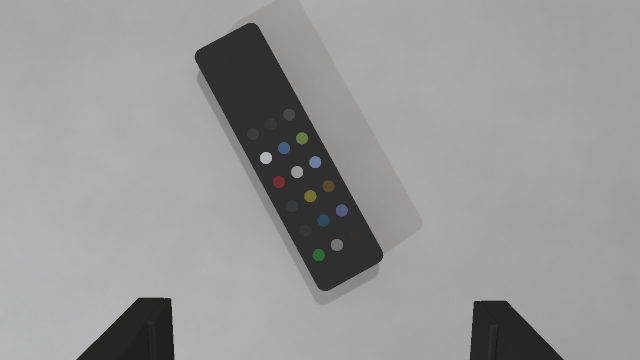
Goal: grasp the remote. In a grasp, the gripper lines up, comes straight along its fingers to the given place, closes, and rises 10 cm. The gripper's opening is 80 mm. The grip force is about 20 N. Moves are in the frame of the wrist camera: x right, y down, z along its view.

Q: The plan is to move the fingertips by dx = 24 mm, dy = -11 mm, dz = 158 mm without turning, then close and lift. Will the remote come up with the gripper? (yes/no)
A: no

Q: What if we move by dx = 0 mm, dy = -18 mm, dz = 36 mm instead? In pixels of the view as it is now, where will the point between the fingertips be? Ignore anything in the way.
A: (321, 250)

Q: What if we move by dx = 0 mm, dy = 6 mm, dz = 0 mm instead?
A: (321, 357)

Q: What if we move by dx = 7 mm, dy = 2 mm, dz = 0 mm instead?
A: (348, 343)

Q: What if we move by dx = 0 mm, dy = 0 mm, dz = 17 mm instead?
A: (321, 317)

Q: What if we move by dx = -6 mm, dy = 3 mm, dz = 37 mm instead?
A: (304, 310)

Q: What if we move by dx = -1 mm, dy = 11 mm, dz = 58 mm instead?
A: (318, 315)
